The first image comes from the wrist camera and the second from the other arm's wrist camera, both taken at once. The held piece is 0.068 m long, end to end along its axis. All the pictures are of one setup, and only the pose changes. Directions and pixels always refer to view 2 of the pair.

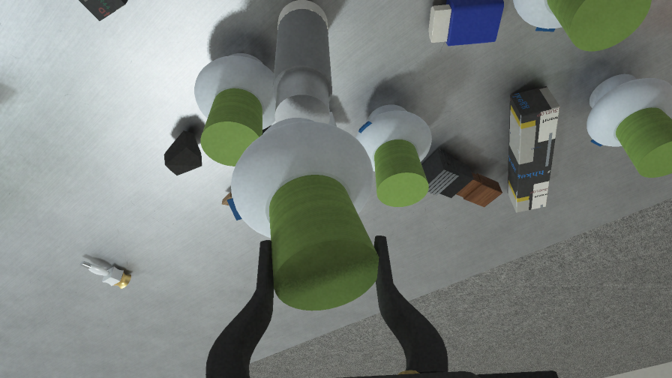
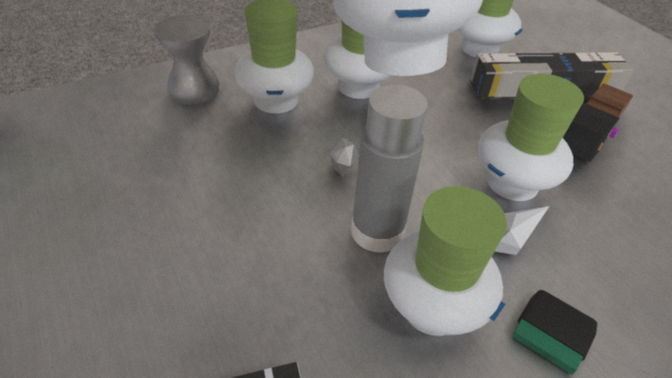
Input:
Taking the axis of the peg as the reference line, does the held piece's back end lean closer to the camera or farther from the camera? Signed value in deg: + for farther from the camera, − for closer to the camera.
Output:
10
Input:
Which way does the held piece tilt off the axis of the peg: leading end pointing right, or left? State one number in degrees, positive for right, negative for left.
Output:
7
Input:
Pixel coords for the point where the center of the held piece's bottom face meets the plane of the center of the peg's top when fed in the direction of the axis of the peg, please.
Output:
(397, 105)
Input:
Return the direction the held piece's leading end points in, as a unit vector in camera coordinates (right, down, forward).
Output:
[0.05, 0.82, 0.57]

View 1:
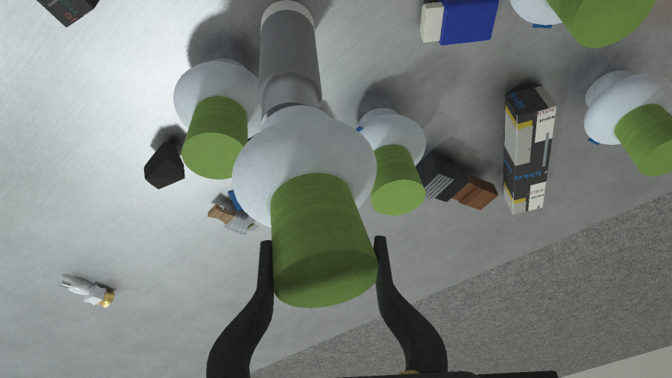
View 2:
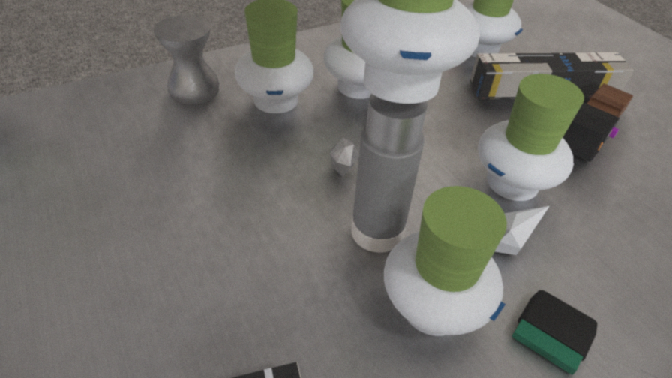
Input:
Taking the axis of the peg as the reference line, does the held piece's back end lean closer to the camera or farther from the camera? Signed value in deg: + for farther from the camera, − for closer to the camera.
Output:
6
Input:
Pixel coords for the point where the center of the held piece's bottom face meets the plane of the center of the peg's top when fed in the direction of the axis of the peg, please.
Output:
(398, 98)
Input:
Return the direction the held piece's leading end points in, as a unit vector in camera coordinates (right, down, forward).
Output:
[-0.06, 0.77, 0.64]

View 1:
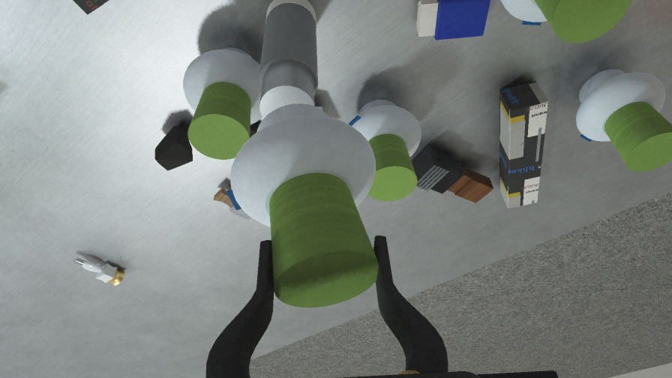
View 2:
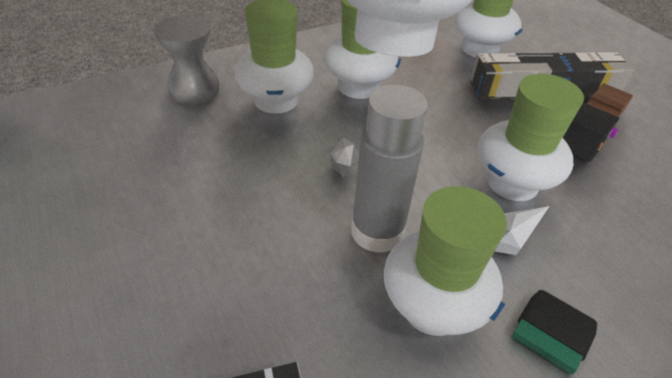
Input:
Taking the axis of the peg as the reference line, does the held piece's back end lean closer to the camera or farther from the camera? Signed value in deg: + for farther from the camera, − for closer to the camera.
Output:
9
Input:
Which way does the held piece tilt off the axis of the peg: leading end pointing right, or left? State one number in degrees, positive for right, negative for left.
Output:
-1
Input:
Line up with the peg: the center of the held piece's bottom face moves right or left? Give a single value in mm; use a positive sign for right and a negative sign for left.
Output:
5.6
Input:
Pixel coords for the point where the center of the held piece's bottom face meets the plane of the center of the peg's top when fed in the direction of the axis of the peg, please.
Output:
(386, 93)
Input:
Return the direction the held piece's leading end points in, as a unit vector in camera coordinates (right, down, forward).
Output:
[-0.09, 0.79, 0.60]

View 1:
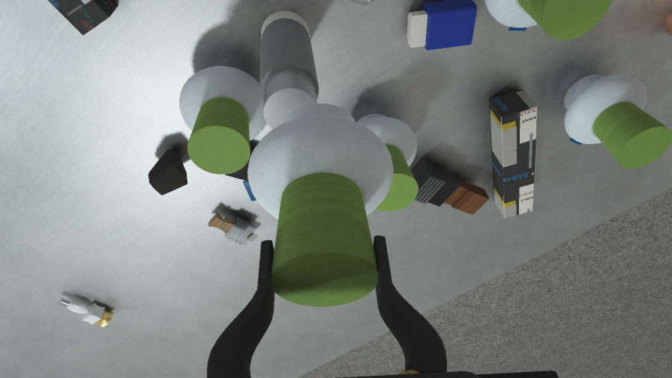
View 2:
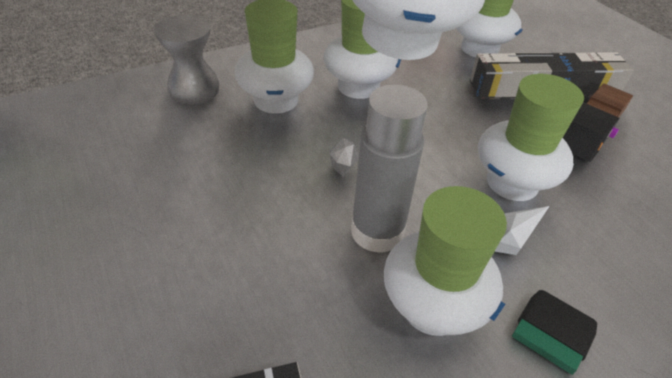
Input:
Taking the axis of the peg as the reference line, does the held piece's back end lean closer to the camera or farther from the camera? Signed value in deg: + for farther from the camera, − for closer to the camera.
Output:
-4
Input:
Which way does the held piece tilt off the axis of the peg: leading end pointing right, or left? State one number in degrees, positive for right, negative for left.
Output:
-6
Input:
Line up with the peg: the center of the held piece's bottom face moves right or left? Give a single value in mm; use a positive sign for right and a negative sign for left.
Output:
3.5
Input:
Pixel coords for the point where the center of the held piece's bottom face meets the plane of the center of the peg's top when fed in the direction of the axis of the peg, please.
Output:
(392, 85)
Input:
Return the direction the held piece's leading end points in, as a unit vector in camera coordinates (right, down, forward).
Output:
[-0.12, 0.63, 0.77]

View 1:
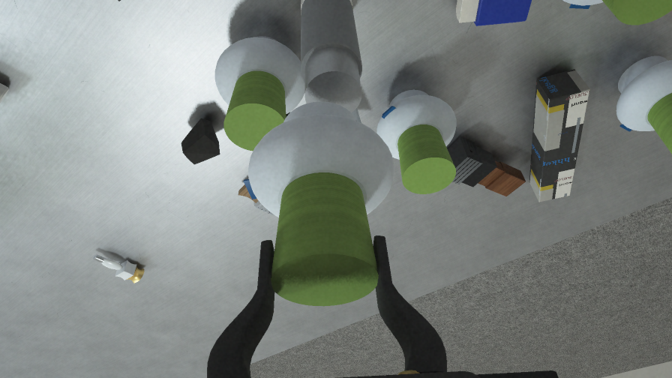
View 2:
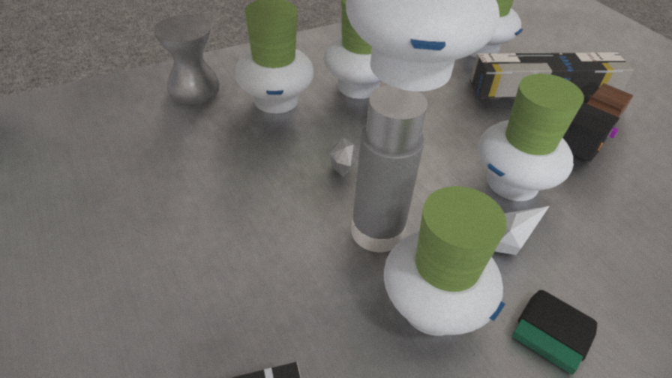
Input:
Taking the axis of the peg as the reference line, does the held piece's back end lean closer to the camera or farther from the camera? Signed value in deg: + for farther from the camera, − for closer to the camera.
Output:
0
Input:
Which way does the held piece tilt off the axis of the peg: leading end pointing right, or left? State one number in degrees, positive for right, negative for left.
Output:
-1
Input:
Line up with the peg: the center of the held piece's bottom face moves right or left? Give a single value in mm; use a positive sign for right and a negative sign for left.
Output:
-2.6
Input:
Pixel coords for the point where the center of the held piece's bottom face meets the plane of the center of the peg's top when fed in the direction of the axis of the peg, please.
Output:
(403, 110)
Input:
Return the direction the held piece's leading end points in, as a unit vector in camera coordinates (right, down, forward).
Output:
[-0.06, 0.69, 0.72]

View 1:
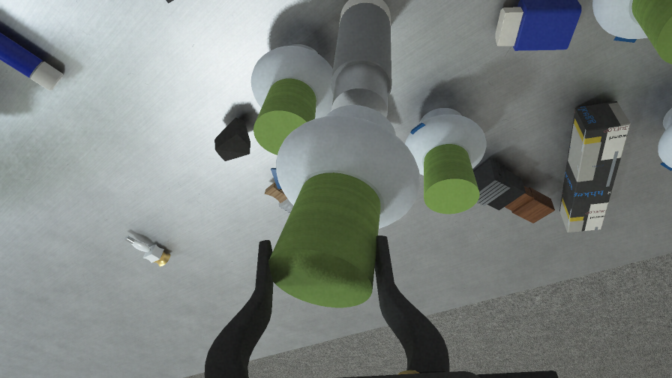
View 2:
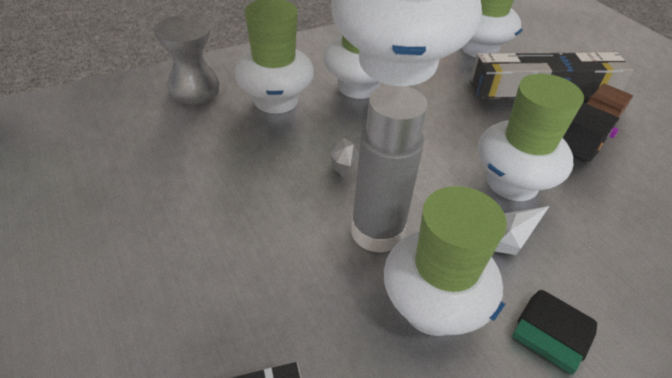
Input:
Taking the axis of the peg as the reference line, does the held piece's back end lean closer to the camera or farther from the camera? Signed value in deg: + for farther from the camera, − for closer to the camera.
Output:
-8
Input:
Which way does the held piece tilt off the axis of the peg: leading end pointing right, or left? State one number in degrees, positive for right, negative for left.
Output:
0
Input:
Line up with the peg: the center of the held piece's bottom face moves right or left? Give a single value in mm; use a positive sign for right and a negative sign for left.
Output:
2.7
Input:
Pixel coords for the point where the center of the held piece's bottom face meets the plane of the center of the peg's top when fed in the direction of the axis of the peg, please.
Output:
(392, 100)
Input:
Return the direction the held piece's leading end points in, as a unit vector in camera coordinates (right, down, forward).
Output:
[-0.01, 0.60, 0.80]
